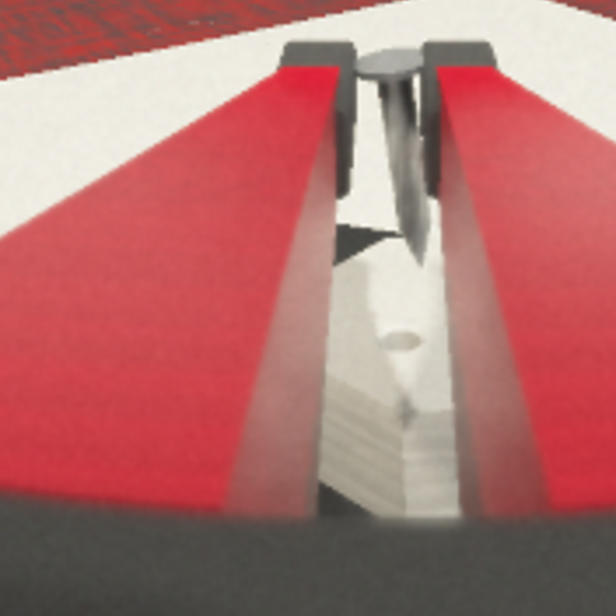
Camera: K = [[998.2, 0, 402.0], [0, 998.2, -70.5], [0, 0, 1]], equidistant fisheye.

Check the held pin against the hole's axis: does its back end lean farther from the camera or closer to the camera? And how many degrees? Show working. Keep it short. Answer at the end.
If it were straight, the held pin would be seen about 59° from end-on
It's seen about 60° from end-on
Its back end leans 60 - 59 = 1° farther from the camera, so its tip points closer to the camera
Answer: Farther, 1°

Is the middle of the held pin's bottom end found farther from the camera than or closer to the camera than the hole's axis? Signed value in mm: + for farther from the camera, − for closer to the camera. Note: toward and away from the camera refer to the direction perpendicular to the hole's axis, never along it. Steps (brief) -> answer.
Tip at x=420, y=266, hole at x=400, y=337
Gap along the axis ≈ 11.8 mm
Pushed straight in, it lands at x=423, y=339
Its miss has a component of 2.1 px closer to the camera
Scale that way ≈ 4.08 px/mm
Offset = 2.1 / 4.08 = 0.5 mm
Answer: -0.5

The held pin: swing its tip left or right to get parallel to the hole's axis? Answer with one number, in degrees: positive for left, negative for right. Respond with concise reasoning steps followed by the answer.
Tip at x=420, y=266
20 mm back along its center line: x=401, y=128
If it were straight, that would be at x=416, y=128
The difference has a component of 15.1 px left
At about 8.07 px/mm, that's 15.1 / 8.07 = 1.9 mm
Its back end leans asin(1.9 / 20) = 5° that way, so its tip points right
Answer: 5
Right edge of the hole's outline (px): x=421, y=337
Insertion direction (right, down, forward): [0.03, 0.98, 0.20]
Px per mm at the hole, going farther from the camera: 4.1
